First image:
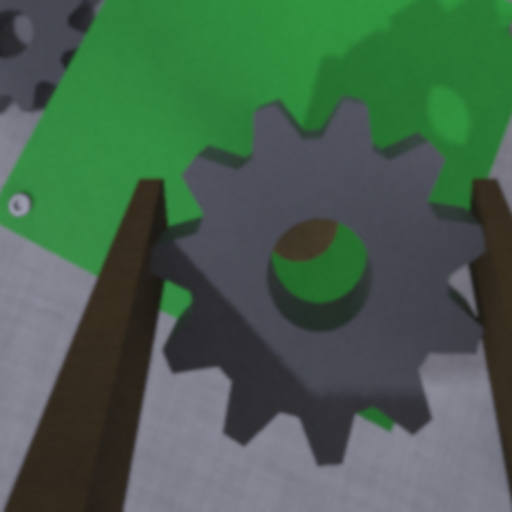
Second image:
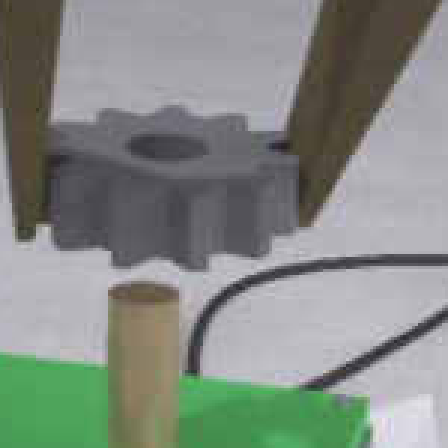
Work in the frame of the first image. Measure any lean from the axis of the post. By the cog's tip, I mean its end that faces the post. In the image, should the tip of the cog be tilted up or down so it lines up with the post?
down

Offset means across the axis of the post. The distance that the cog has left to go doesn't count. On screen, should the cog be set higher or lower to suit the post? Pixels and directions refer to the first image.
higher

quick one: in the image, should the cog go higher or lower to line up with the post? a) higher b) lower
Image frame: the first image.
a

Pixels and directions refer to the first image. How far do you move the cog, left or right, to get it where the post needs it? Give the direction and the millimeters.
3.1 mm left

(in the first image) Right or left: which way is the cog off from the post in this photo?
It's off to the right.
